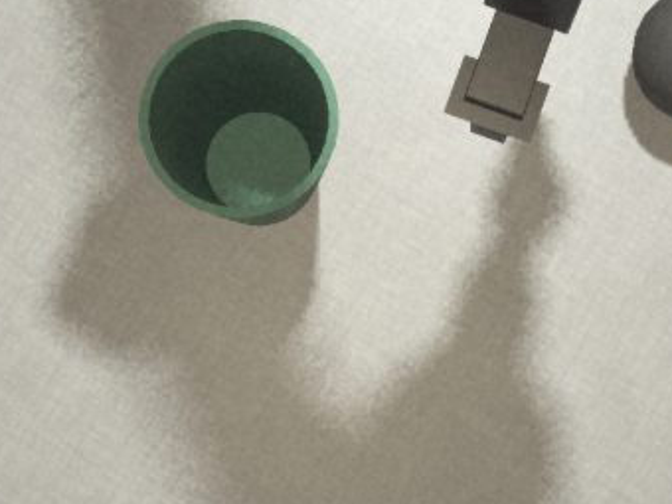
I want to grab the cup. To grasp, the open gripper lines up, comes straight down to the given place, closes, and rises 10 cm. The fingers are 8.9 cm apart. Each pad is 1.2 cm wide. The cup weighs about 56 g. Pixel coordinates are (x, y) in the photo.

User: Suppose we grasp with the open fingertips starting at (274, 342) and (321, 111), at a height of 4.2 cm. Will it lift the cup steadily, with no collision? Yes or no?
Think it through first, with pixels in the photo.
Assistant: Way in: a finger hits the cup at (330, 78).
Answer: No
